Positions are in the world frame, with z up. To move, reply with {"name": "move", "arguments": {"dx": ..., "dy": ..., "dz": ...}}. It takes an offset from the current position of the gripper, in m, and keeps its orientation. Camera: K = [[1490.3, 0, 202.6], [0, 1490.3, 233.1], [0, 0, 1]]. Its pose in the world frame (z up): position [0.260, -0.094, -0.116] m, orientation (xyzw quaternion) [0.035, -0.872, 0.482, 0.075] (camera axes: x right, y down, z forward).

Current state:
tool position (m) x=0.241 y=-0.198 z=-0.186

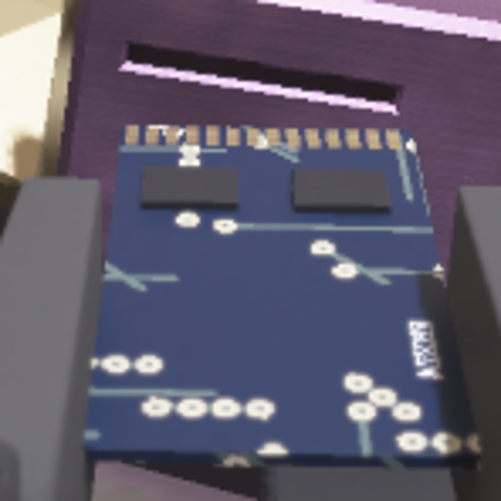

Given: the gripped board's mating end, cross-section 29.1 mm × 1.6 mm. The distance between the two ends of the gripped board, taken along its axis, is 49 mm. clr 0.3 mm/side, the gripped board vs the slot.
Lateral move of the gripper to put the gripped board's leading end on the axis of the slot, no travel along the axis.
{"name": "move", "arguments": {"dx": 0.000, "dy": 0.000, "dz": 0.000}}
